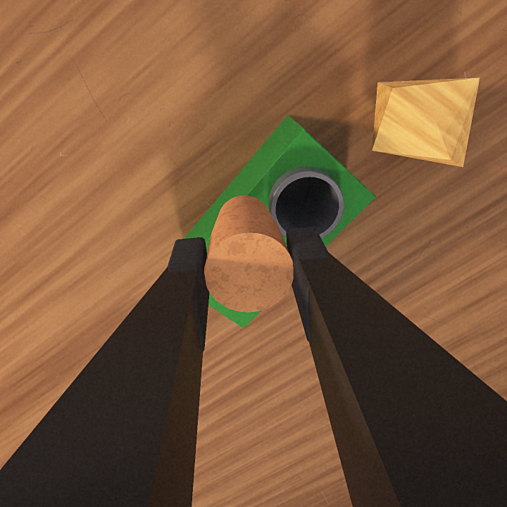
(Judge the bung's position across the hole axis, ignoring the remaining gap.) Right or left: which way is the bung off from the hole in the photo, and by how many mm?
Left, 24.7 mm
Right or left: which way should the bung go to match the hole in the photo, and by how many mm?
Right, 24.7 mm
